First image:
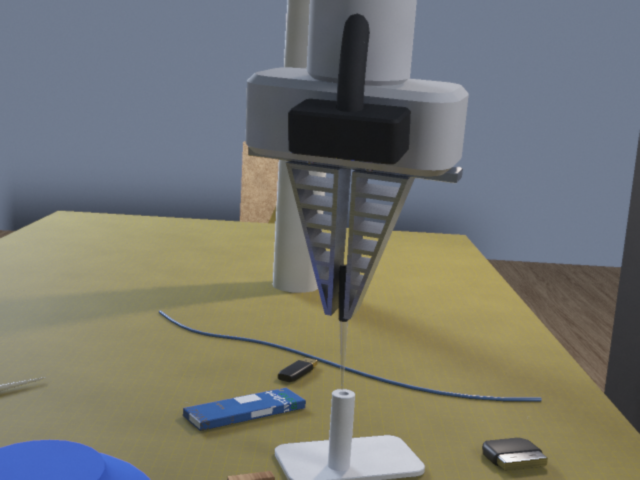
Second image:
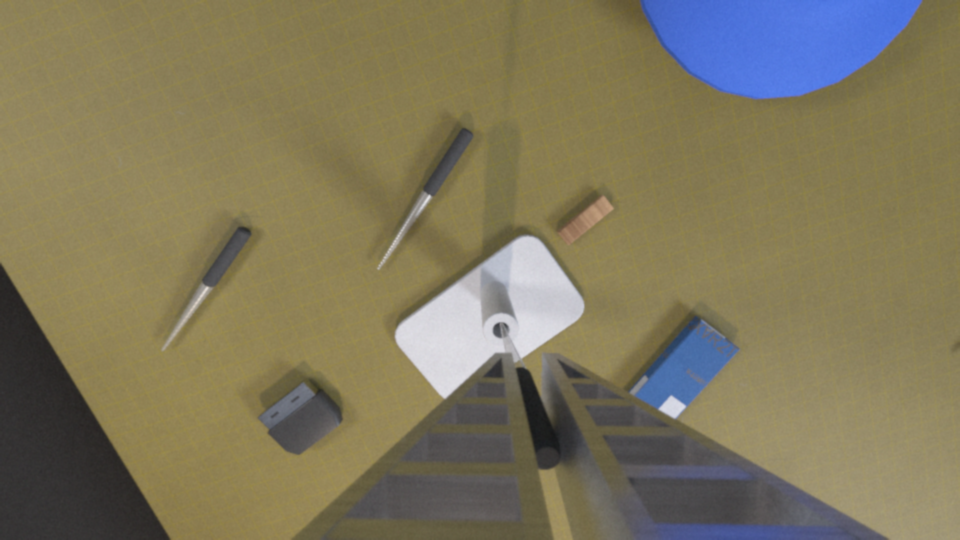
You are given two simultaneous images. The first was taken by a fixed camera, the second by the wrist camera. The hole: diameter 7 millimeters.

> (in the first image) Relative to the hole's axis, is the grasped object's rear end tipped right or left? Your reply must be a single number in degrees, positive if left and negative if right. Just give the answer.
3
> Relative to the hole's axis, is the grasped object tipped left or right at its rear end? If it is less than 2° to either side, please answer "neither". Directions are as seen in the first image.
Left
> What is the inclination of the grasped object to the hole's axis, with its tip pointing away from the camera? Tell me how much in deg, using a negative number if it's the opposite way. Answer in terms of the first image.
1
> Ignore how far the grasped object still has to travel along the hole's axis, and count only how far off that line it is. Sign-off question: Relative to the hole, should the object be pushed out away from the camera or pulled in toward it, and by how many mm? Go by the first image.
Out away from the camera, 4.2 mm
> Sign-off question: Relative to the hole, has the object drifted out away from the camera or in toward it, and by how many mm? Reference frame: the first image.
In toward the camera, 4.2 mm
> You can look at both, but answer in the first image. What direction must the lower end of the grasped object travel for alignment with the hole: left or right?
Right
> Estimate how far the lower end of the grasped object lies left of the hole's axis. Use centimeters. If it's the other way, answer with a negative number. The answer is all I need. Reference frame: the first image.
0.10
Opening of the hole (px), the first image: (343, 393)
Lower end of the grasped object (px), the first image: (342, 390)
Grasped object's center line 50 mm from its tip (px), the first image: (343, 314)
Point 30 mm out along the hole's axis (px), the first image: (346, 348)
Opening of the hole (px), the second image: (501, 330)
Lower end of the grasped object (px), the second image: (501, 323)
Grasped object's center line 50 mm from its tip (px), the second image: (521, 383)
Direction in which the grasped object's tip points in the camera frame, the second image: [-0.06, -0.20, 0.98]
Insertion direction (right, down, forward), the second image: [-0.02, -0.22, 0.97]
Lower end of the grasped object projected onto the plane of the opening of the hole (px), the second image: (500, 320)
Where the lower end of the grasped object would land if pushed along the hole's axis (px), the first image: (341, 395)
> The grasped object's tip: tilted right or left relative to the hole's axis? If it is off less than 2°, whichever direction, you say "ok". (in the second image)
Left
